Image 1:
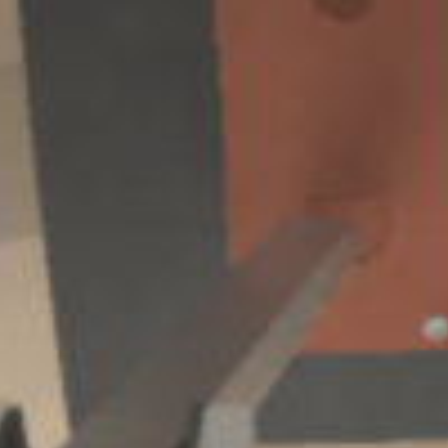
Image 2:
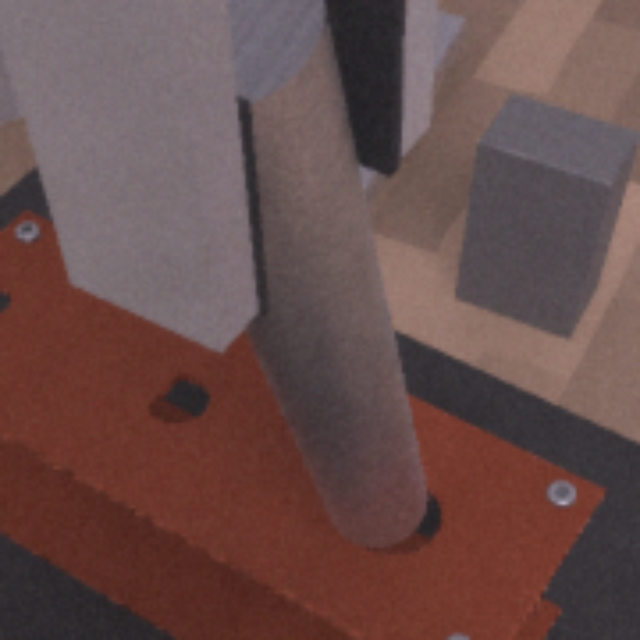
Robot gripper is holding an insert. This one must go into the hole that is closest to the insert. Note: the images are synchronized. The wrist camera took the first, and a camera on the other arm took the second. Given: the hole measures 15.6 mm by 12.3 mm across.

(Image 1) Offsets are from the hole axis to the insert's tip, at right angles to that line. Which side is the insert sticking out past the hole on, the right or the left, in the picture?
left
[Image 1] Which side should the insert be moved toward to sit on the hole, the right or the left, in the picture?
right
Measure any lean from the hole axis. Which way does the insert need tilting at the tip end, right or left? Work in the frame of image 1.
Left
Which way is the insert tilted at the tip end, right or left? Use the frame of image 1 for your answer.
Right
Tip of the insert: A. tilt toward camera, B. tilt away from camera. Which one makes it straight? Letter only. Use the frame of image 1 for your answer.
A
